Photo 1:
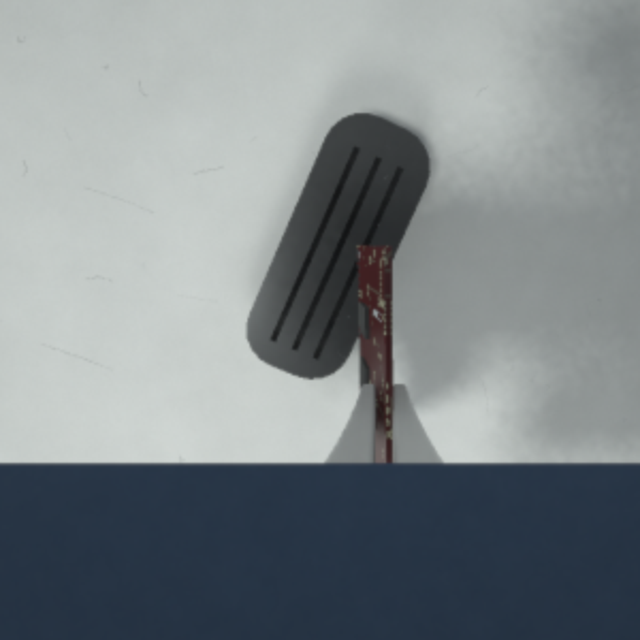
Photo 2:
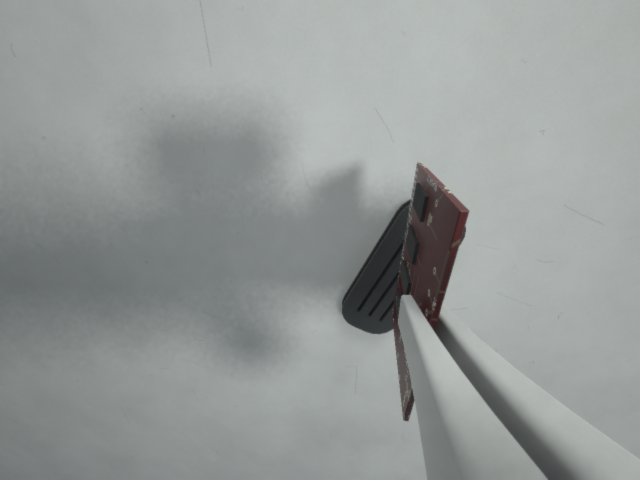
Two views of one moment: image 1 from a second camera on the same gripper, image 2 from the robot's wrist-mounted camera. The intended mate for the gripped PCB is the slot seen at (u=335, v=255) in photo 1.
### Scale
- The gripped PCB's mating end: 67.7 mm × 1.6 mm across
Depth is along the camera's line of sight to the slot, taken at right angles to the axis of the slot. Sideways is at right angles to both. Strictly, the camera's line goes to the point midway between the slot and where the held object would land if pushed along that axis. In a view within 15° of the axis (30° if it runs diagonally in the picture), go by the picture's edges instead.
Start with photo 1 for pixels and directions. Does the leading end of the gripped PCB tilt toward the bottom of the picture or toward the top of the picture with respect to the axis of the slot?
Down
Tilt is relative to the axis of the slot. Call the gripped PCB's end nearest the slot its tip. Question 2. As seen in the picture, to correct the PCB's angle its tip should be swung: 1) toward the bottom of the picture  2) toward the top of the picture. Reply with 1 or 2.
2
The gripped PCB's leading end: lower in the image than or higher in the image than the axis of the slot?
Lower
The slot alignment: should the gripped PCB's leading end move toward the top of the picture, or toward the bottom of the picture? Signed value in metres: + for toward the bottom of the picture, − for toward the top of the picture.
-0.028
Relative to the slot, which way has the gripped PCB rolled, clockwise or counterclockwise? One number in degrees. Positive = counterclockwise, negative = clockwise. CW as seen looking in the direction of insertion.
25
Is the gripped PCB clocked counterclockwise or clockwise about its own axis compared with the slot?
Counterclockwise
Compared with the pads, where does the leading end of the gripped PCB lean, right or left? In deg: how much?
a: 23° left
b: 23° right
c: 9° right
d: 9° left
d
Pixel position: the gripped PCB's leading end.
(362, 368)
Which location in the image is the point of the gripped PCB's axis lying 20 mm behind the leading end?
(371, 388)
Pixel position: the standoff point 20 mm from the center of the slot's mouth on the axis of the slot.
(334, 262)
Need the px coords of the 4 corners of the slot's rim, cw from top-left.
(375, 158), (381, 161), (298, 348), (292, 346)
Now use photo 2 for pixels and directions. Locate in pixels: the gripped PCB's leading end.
(404, 250)
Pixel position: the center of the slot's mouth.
(399, 273)
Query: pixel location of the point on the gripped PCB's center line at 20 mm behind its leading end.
(411, 280)
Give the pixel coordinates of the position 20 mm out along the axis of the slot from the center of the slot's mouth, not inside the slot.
(407, 295)
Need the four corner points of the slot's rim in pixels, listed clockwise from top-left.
(433, 221), (437, 223), (370, 316), (367, 314)
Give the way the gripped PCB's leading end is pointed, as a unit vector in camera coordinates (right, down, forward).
[0.18, -0.46, 0.87]
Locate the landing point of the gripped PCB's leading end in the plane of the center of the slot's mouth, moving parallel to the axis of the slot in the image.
(391, 224)
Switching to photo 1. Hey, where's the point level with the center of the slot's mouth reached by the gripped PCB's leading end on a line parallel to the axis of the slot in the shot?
(358, 340)
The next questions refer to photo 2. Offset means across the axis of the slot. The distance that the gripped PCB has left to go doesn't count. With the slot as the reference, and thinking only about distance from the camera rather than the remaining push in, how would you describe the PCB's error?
Closer to the camera than the target
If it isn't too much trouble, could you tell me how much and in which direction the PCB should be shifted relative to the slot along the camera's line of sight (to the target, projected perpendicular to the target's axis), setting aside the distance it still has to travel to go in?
29 mm away from the camera
